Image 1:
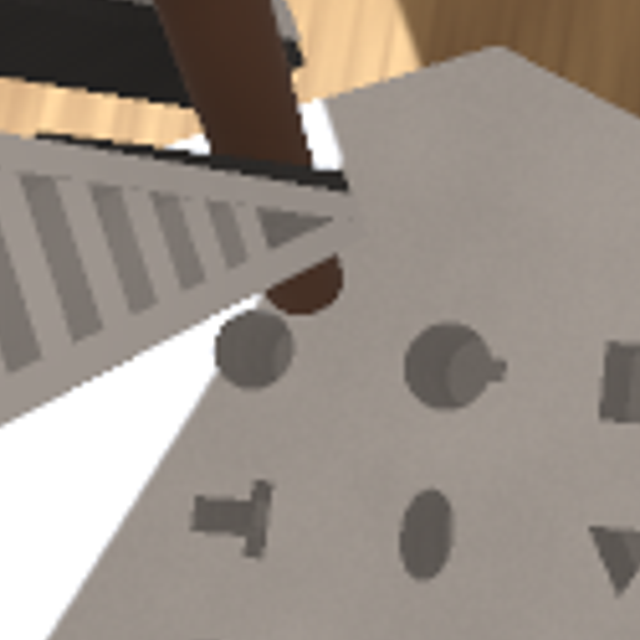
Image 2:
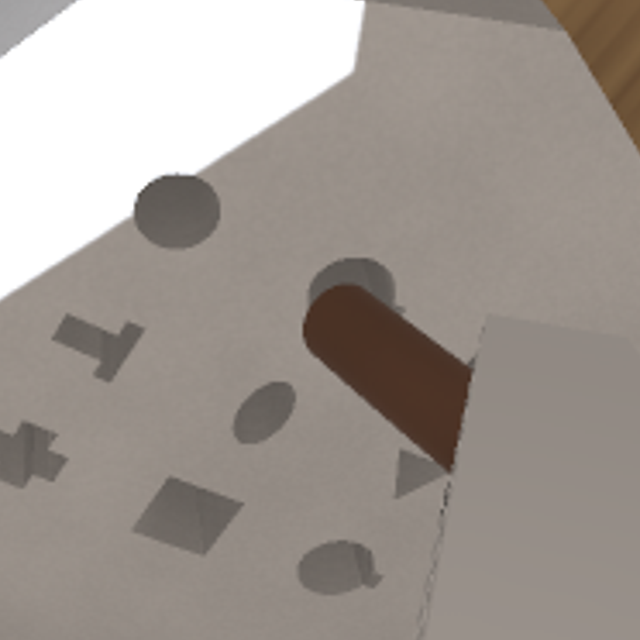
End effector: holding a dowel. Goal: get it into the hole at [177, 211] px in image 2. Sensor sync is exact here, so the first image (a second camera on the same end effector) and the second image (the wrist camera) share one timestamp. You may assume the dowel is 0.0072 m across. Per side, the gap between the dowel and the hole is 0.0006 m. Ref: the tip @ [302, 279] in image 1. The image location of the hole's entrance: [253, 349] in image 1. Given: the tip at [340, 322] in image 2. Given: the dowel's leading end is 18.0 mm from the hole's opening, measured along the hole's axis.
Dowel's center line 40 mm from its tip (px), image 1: [230, 53]
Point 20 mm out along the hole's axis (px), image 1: [160, 331]
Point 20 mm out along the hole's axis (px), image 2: [187, 336]
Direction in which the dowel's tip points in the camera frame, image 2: [-0.61, -0.28, 0.74]
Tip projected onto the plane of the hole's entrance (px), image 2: [311, 214]
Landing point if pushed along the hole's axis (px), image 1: [371, 301]

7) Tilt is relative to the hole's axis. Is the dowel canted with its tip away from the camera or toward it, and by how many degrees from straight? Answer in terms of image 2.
Tip away from the camera, 7°

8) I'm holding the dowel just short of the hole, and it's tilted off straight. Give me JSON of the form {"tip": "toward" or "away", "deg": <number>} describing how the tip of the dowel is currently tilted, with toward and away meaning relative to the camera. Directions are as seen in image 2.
{"tip": "away", "deg": 7}

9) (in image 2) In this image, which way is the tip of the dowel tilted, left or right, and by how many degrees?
Left, 21 degrees

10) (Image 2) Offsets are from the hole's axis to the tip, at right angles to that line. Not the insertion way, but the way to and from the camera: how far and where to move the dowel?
2.8 mm closer to the camera

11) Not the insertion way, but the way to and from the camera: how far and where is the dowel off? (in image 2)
2.8 mm too far from the camera
